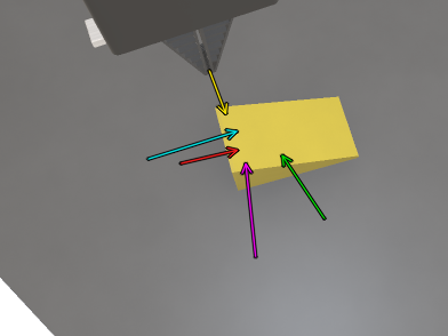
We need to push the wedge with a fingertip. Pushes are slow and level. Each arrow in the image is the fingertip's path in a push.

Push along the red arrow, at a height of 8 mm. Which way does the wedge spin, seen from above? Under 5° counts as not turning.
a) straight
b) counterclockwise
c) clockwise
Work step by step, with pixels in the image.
The push goes from (180, 163) to (237, 150).
In the image, it goes mostly right.
The center of mass is at (272, 141).
The push's line passes through the center of mass.
Pushing right, through the center of mass, slides it with almost no turn.
Answer: a
